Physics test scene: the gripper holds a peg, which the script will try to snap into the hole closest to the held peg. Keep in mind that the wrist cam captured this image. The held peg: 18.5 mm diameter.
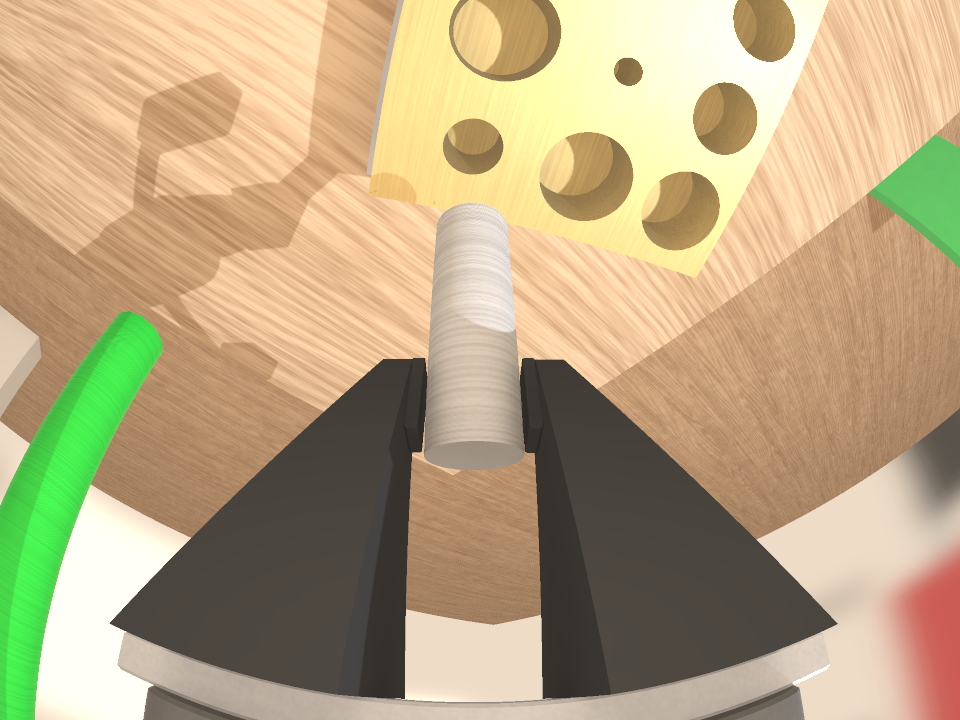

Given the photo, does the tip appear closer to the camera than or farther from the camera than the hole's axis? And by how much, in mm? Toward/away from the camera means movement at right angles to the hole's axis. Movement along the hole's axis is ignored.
10.9 mm farther

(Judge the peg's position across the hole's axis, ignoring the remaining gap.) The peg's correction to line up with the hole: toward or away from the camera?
Toward

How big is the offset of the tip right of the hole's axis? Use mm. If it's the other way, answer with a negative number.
0.2

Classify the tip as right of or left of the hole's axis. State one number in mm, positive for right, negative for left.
0.2

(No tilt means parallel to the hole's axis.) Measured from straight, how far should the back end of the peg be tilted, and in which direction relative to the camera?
16°, toward the camera

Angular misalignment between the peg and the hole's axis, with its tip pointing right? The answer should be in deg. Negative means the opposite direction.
-1

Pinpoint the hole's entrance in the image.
[473, 147]

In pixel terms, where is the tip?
[472, 229]

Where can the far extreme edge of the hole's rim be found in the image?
[472, 174]

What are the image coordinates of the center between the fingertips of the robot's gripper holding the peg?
[473, 371]

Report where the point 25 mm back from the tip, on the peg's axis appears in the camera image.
[472, 304]

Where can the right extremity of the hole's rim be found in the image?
[503, 147]

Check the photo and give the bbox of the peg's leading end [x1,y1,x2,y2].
[436, 202, 507, 254]

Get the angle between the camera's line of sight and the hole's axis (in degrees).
15

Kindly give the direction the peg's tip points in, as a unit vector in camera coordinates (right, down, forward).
[-0.02, -0.86, 0.50]

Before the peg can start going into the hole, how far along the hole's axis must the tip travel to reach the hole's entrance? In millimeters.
Unclear from nearly end-on: roughly 38 to 54 mm. A look from the side would help.

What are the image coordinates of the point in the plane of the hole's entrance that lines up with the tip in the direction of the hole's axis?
[473, 175]

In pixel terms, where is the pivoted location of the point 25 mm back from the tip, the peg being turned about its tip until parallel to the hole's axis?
[471, 281]
